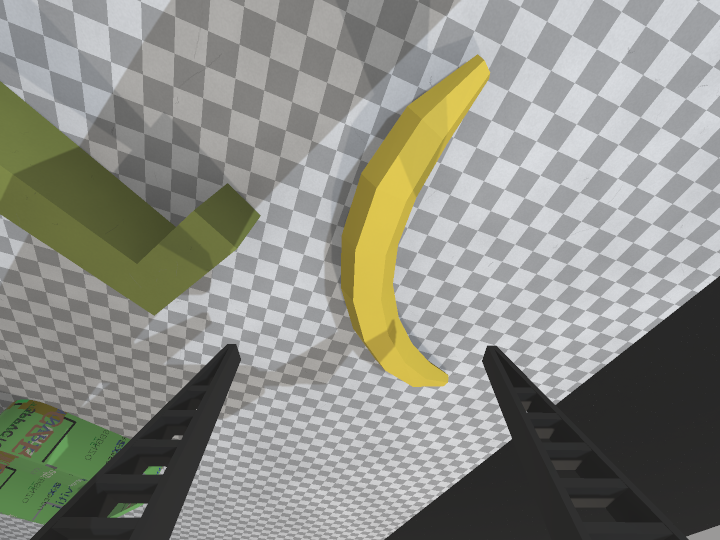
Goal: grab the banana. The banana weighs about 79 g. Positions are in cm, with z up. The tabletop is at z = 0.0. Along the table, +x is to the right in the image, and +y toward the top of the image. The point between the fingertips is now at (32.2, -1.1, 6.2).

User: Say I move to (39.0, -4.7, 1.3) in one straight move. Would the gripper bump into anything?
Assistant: Yes

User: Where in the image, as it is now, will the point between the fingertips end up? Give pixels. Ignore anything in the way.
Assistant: (476, 328)

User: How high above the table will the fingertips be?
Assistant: 1.3 cm
